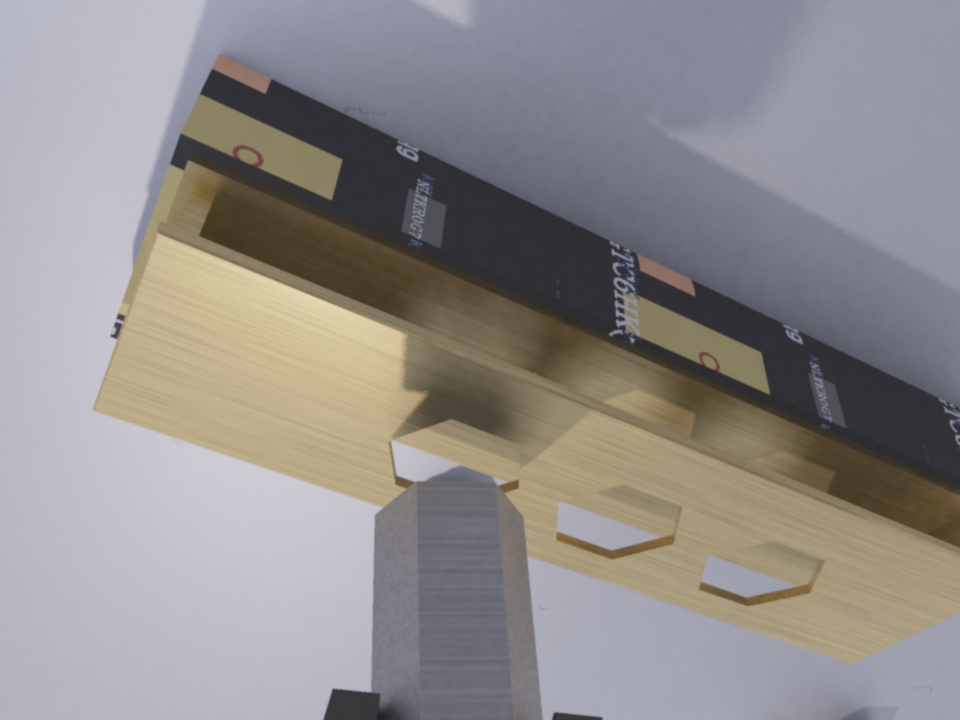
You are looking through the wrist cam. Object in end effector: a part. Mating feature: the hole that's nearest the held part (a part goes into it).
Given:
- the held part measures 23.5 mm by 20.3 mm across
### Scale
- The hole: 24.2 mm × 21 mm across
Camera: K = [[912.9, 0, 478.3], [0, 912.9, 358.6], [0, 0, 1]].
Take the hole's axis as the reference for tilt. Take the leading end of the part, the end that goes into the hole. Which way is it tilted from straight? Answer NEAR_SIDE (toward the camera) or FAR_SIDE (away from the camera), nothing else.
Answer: NEAR_SIDE
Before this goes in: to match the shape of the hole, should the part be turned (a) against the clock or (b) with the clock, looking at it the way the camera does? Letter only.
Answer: b
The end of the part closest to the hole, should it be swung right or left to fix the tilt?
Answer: It should be swung right.
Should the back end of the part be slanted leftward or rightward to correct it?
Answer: It should be slanted leftward.
